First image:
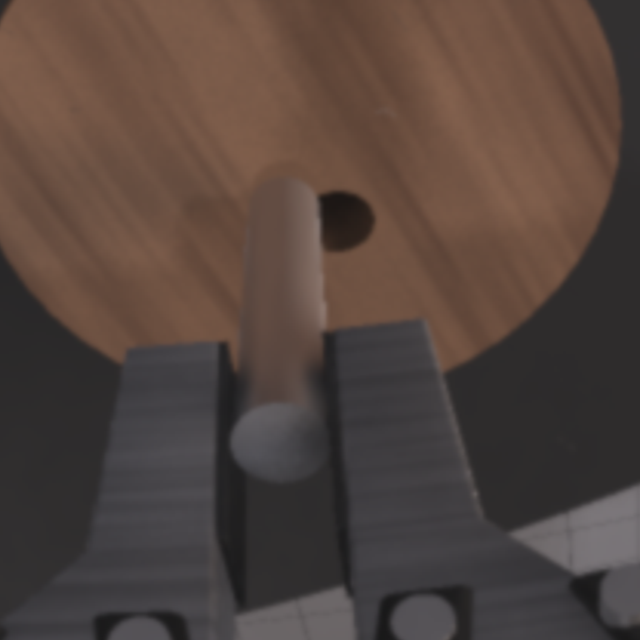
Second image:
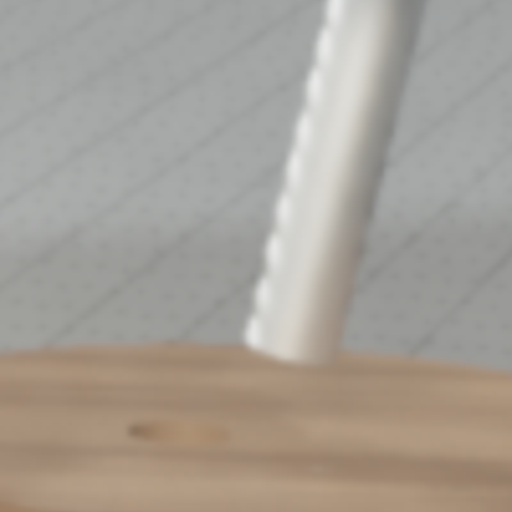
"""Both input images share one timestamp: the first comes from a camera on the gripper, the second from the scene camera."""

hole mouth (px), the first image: (336, 222)
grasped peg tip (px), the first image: (283, 208)
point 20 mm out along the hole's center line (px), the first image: (345, 319)
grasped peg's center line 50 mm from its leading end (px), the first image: (281, 441)
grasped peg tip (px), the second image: (292, 349)
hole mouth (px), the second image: (180, 433)
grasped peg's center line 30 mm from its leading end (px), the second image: (368, 45)
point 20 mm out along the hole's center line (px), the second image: (192, 223)
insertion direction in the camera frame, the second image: [-0.06, 0.99, 0.14]
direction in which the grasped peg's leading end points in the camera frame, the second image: [-0.23, 0.95, 0.19]
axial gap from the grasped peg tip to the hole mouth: 7.9 mm
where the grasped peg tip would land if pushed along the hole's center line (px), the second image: (287, 430)
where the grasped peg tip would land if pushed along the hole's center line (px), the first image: (282, 173)
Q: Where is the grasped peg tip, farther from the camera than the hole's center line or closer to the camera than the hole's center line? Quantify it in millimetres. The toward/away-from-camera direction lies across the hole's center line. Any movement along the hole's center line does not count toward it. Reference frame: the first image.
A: closer, 8.2 mm
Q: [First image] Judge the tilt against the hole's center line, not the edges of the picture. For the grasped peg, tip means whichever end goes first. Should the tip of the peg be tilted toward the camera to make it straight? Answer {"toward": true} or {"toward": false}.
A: {"toward": true}
